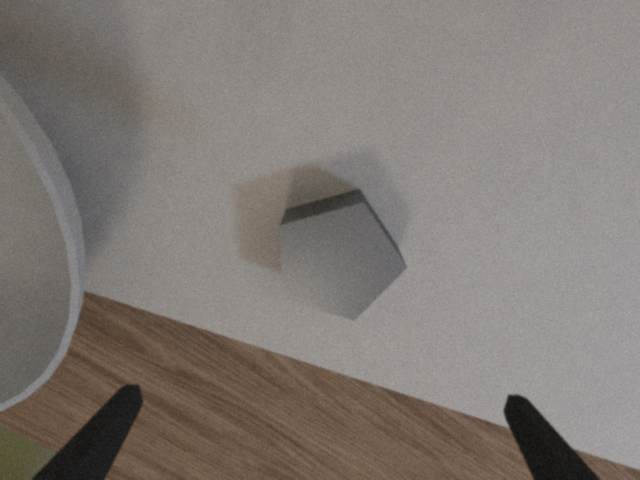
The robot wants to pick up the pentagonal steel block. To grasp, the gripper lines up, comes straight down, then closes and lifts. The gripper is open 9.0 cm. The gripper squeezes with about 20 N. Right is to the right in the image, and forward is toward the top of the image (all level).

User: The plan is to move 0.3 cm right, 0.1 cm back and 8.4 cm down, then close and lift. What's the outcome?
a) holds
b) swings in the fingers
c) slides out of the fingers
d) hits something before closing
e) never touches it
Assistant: a
